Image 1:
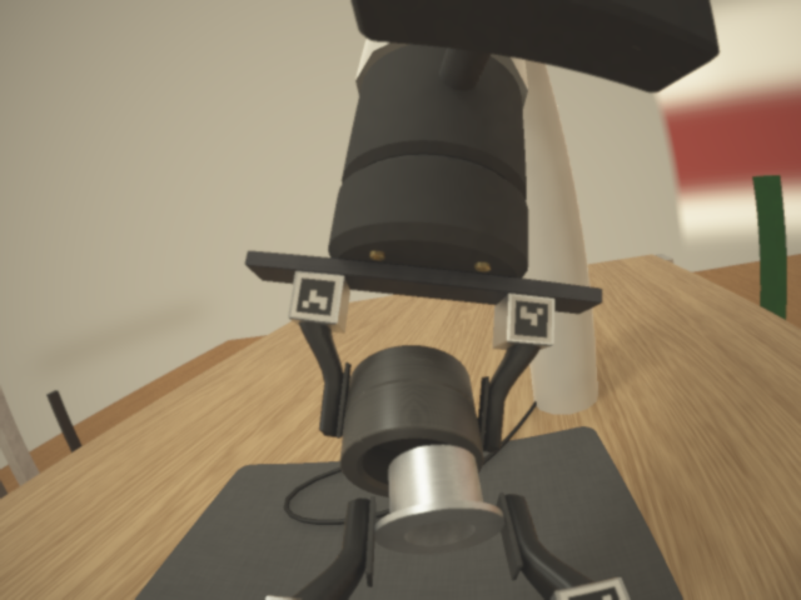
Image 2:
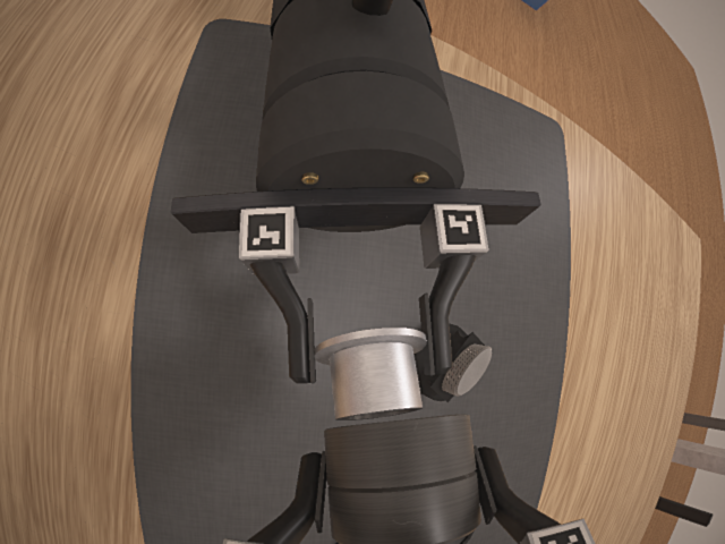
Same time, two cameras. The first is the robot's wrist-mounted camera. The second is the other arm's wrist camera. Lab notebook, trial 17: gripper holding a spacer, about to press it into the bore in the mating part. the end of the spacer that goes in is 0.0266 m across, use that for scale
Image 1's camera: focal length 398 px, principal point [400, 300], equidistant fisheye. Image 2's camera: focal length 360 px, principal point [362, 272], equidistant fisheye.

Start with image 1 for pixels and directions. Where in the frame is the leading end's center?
[432, 469]
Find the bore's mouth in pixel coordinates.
[412, 469]
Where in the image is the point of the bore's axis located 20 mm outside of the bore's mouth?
[413, 525]
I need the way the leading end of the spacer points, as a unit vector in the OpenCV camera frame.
[-0.05, -0.58, 0.82]
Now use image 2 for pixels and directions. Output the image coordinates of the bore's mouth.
[396, 424]
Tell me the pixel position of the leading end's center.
[379, 414]
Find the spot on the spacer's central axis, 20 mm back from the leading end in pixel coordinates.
[370, 352]
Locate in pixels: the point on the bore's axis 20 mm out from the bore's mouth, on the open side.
[390, 364]
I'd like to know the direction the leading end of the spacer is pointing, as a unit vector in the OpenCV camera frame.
[0.12, 0.88, -0.46]
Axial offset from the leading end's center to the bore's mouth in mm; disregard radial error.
3.3 mm
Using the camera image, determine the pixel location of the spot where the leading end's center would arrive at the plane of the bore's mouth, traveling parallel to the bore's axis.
[380, 425]
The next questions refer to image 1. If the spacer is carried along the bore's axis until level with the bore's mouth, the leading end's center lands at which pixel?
[431, 460]
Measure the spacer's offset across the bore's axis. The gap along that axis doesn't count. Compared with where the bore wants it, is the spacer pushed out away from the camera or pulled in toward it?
Pulled in
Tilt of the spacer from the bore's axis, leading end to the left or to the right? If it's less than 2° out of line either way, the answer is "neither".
left
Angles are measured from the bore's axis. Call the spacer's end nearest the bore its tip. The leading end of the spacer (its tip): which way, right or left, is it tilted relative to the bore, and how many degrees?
Left, 2.6°
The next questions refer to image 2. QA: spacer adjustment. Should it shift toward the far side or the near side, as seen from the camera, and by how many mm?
Far side, 6.1 mm
